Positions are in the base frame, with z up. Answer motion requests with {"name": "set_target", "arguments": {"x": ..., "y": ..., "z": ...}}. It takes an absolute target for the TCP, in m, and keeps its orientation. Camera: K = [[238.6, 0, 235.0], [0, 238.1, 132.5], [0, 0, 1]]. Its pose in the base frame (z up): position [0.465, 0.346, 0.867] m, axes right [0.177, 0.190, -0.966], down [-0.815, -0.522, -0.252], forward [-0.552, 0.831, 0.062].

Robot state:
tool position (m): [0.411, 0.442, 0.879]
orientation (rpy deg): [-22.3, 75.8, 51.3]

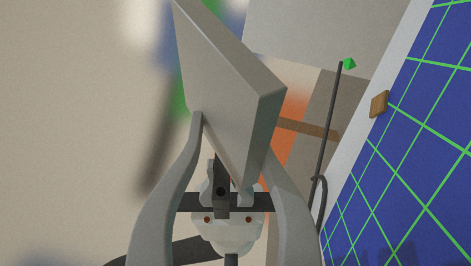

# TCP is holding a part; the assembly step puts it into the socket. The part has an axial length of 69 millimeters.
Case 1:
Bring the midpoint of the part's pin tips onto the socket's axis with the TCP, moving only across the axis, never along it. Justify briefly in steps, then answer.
Now at [0.411, 0.442, 0.879]
Move by [0.002, 0.006, -0.001]
x: 0.411 + 0.002 = 0.413
y: 0.442 + 0.006 = 0.448
z: 0.879 - 0.001 = 0.878
Final answer: {"name": "set_target", "arguments": {"x": 0.413, "y": 0.448, "z": 0.878}}
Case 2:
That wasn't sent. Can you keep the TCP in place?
{"name": "set_target", "arguments": {"x": 0.411, "y": 0.442, "z": 0.879}}
